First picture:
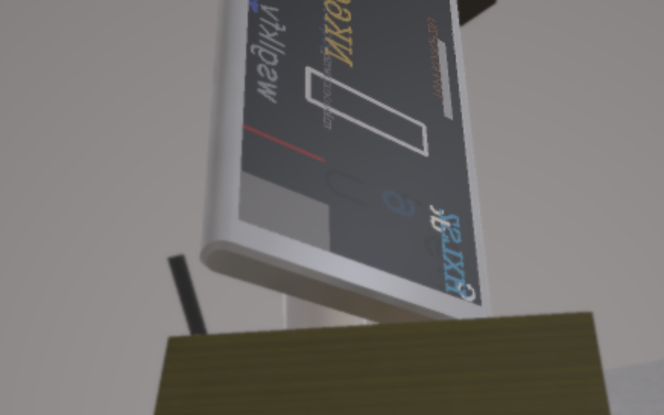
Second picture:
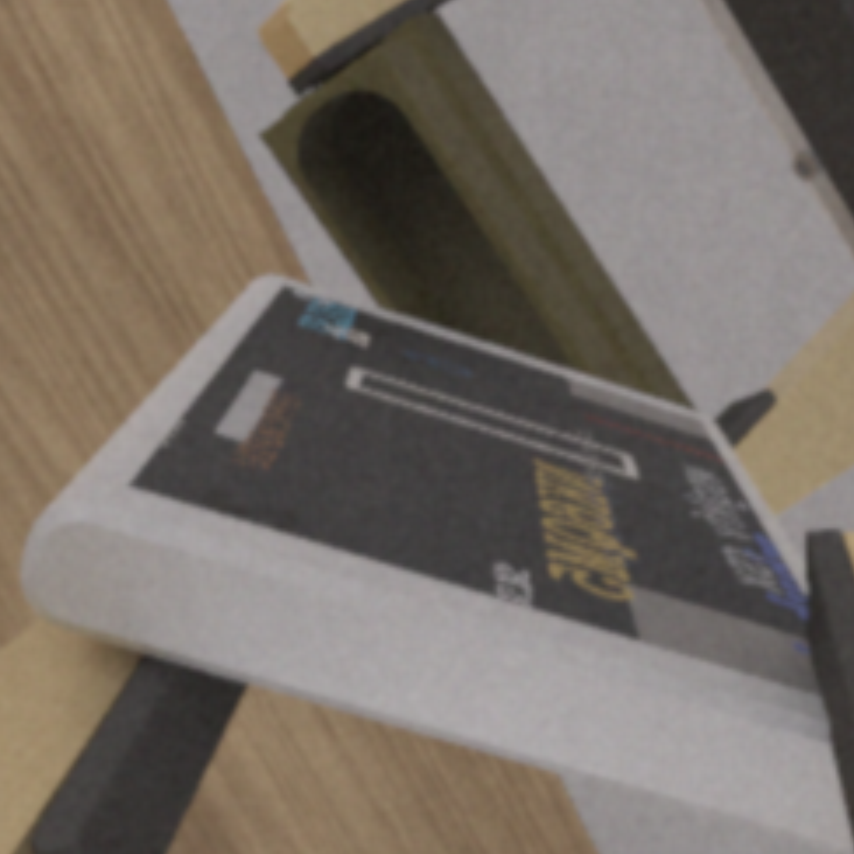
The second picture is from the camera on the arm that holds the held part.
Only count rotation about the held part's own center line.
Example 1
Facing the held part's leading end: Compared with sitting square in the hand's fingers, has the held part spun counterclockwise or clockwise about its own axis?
counterclockwise
